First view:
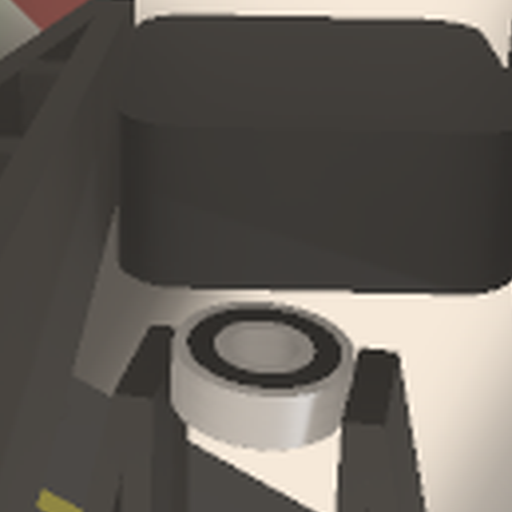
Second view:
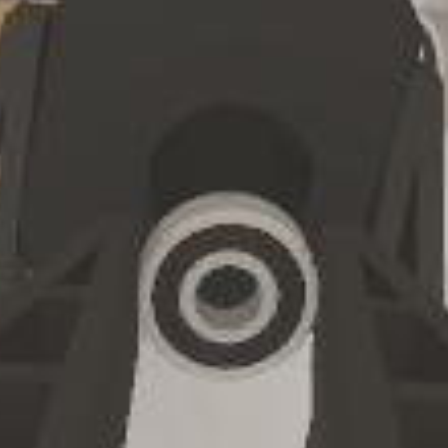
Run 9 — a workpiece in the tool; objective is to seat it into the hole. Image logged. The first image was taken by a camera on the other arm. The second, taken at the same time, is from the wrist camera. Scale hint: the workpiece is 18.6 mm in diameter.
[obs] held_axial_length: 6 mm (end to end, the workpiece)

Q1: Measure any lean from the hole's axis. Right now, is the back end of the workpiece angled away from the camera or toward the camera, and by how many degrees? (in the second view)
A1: Toward the camera, 3 degrees
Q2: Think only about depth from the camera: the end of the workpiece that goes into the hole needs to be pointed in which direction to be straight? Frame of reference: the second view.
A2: Toward the camera
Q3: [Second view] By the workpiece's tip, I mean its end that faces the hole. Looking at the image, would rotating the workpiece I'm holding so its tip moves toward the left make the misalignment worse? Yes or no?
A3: Yes
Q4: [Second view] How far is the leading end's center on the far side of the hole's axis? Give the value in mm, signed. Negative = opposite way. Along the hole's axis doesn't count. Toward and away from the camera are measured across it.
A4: 6.3
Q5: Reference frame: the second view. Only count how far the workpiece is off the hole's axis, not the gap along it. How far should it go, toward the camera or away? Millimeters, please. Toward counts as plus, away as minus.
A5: +6.3 mm
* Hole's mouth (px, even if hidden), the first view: (278, 227)
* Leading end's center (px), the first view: (264, 346)
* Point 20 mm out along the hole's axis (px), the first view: (271, 398)
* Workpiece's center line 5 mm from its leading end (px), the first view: (260, 387)
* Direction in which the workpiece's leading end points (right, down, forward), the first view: [0.06, -0.89, -0.45]
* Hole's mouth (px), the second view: (230, 188)
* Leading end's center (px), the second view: (225, 277)
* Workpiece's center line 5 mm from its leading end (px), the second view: (227, 293)
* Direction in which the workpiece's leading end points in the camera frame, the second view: [0.03, -0.43, 0.90]
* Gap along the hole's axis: 10.6 mm
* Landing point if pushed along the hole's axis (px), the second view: (227, 242)
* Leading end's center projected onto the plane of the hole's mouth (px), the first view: (268, 250)
